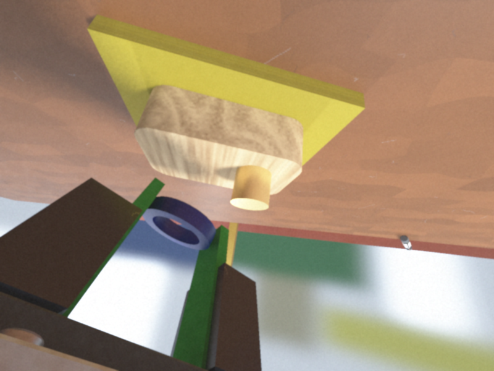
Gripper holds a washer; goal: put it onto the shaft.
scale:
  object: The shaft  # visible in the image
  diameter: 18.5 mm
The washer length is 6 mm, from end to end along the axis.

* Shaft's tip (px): (249, 204)
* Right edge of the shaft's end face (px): (267, 208)
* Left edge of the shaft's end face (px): (230, 201)
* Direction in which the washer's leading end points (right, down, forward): [0.33, -0.72, 0.61]
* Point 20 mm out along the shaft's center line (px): (243, 247)
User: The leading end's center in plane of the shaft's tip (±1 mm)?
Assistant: No
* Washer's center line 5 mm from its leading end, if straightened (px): (180, 231)
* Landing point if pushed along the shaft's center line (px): (192, 186)
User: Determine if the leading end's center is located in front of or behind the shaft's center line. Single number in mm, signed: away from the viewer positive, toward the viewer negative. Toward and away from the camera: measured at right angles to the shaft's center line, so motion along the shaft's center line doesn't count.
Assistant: -10.9
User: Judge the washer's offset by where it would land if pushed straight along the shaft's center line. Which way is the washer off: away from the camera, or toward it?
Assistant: toward
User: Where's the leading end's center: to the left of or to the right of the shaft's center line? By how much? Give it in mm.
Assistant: 26.6 mm left
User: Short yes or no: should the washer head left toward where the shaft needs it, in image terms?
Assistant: No
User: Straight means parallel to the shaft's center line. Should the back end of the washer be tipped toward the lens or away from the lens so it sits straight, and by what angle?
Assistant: Away from the lens, 15°
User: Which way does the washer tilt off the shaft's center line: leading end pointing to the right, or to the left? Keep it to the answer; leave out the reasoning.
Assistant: Right
